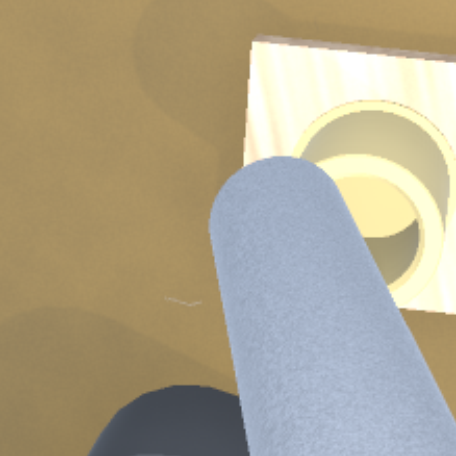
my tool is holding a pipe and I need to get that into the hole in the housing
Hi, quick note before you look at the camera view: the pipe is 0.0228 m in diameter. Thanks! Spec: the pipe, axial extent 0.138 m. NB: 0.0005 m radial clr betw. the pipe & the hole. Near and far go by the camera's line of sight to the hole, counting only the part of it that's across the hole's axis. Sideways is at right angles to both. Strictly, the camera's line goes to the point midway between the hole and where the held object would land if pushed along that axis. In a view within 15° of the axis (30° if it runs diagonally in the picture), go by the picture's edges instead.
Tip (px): (278, 220)
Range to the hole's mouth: 23.7 cm
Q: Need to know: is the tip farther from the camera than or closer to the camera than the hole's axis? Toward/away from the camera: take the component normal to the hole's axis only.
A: Closer
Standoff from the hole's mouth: 25 mm
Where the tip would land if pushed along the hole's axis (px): (302, 169)
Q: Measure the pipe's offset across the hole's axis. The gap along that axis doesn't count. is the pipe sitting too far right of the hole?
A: no
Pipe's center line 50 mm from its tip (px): (324, 360)
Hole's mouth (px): (357, 237)
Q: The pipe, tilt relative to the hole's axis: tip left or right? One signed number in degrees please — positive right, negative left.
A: -16
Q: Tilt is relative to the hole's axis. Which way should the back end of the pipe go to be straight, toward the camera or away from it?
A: Away from the camera, by 7°.
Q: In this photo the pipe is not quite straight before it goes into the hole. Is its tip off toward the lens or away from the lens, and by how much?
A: Away from the lens, 7°
